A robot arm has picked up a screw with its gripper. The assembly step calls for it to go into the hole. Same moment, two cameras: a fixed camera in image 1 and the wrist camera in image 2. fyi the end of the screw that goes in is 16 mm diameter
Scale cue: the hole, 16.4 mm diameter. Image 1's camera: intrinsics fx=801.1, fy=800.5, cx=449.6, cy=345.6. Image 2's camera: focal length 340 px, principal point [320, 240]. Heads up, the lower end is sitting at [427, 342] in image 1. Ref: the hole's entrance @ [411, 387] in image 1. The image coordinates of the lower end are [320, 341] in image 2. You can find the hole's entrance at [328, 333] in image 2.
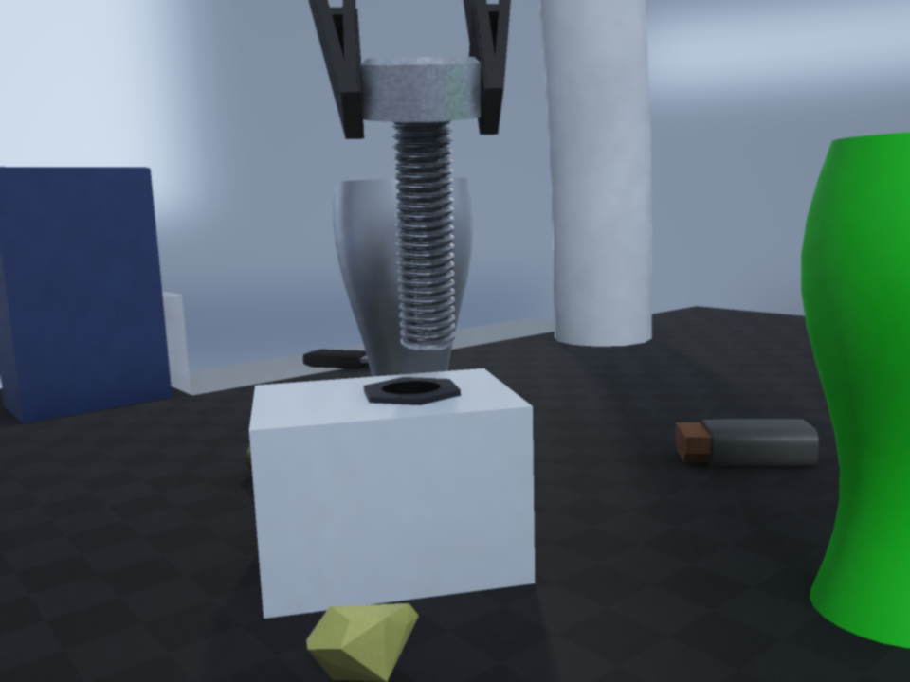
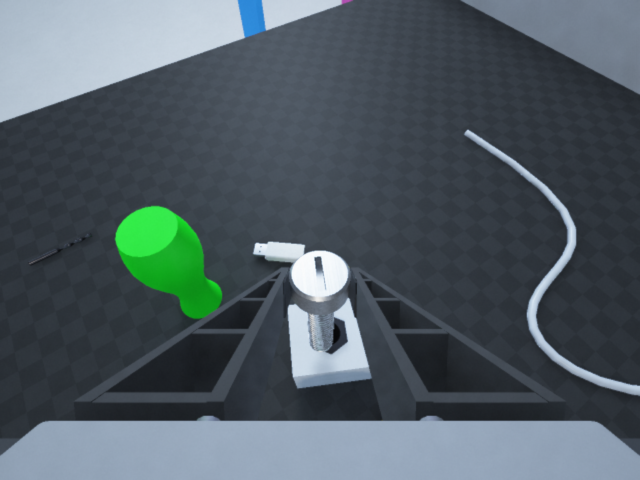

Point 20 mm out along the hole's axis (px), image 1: [408, 315]
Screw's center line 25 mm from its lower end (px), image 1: [425, 256]
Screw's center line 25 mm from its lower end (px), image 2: [320, 322]
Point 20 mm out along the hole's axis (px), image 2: [329, 324]
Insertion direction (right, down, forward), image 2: [0.01, 0.53, 0.85]
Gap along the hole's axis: 10.9 mm
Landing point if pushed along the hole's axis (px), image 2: [320, 345]
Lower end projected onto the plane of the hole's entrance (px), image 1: [429, 379]
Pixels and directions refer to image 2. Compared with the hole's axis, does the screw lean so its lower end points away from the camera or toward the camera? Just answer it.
Toward
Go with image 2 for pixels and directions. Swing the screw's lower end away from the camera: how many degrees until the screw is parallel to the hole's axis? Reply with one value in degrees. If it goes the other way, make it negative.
10
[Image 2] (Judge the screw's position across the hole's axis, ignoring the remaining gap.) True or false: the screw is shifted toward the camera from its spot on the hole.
True
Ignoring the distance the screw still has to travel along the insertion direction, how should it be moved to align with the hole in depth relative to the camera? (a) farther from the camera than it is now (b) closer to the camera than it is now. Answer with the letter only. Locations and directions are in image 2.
a
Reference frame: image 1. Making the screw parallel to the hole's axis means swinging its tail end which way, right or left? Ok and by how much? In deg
0°
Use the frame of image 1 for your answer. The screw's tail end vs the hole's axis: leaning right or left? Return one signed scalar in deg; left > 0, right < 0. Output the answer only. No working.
0
